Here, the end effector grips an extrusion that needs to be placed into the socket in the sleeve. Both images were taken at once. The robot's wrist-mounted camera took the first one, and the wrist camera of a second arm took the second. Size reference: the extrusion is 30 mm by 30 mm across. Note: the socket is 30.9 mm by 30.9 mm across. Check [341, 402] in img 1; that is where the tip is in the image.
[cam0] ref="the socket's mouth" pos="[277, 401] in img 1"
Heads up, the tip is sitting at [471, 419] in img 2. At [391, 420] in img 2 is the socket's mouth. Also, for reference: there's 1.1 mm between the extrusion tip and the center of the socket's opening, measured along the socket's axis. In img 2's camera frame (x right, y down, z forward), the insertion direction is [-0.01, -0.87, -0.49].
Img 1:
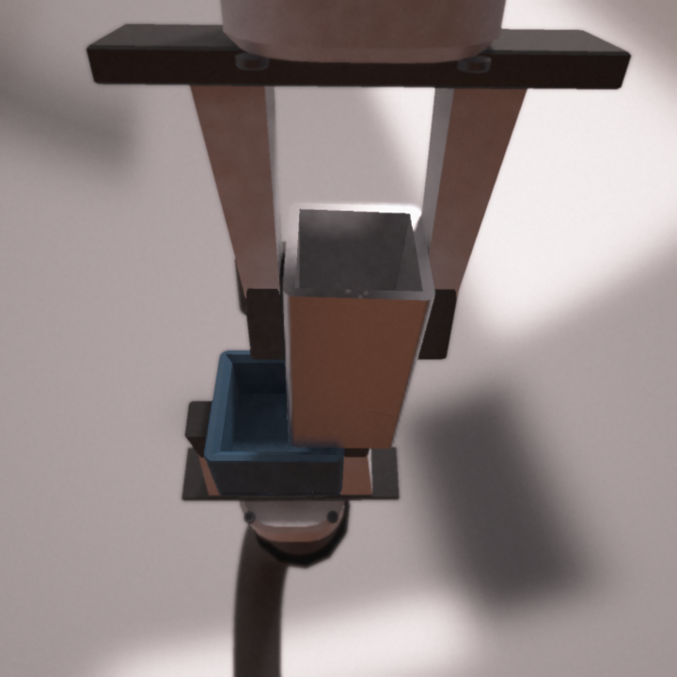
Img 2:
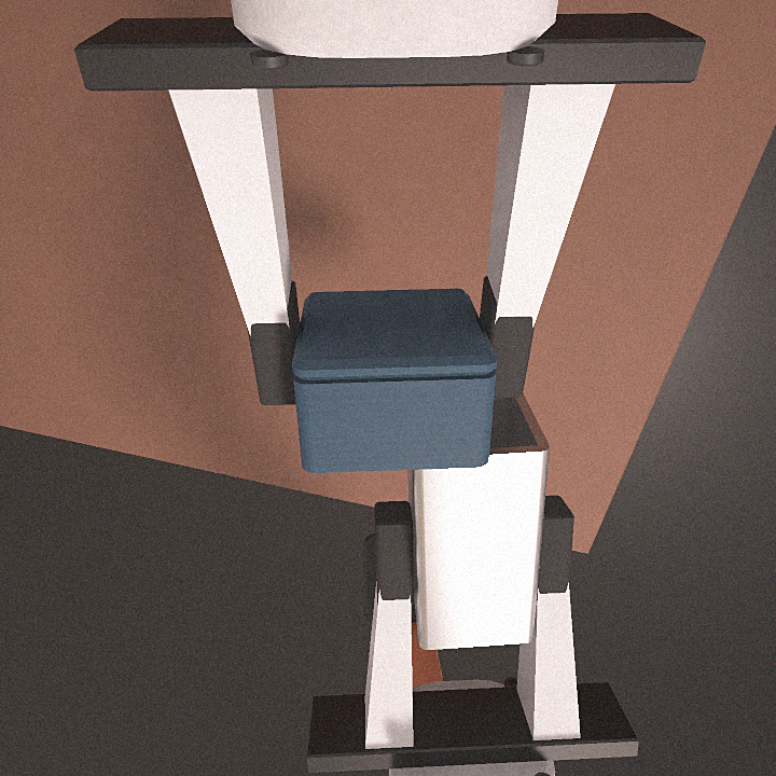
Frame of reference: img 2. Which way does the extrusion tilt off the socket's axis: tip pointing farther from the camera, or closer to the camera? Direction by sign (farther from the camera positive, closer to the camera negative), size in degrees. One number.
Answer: +1

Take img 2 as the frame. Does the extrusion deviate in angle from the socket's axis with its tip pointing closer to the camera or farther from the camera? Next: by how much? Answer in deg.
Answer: 1° farther

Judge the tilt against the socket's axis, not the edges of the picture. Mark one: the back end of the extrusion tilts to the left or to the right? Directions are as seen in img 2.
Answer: right

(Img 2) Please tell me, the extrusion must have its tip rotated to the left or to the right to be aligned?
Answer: To the right.

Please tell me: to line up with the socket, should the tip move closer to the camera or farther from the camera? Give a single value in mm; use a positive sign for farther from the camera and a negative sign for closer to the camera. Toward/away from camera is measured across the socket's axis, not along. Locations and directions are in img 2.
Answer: -3

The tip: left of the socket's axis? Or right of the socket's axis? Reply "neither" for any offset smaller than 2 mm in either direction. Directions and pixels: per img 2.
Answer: right

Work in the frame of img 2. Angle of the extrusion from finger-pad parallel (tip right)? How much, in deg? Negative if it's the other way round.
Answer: -2

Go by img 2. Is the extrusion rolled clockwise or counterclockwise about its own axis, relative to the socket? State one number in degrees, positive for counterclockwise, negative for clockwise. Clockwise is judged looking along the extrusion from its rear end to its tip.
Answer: 0

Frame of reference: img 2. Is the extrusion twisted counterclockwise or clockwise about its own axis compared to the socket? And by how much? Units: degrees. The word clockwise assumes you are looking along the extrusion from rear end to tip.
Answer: 0°

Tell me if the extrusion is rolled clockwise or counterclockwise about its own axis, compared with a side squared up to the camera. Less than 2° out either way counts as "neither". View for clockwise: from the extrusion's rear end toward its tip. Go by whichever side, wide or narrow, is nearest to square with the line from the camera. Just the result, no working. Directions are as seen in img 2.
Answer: clockwise
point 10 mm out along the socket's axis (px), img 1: [275, 382]
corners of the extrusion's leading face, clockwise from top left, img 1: [292, 360], [388, 363], [395, 448], [287, 447]
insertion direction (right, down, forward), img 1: [-0.02, 0.62, 0.78]
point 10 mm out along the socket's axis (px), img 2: [391, 456]
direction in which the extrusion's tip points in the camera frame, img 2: [-0.05, -0.88, -0.46]
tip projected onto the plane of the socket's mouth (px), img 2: [471, 415]
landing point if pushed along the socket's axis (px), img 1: [341, 404]

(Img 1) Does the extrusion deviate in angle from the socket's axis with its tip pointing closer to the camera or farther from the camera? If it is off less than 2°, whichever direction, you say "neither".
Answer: neither
